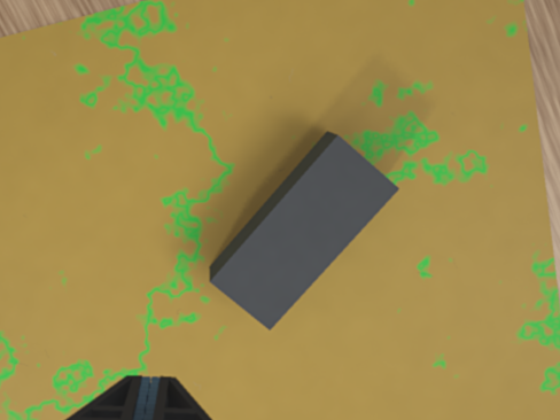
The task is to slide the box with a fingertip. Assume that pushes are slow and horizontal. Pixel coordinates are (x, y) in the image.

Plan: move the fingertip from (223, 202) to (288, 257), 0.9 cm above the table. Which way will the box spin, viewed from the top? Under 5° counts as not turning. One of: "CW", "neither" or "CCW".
CCW
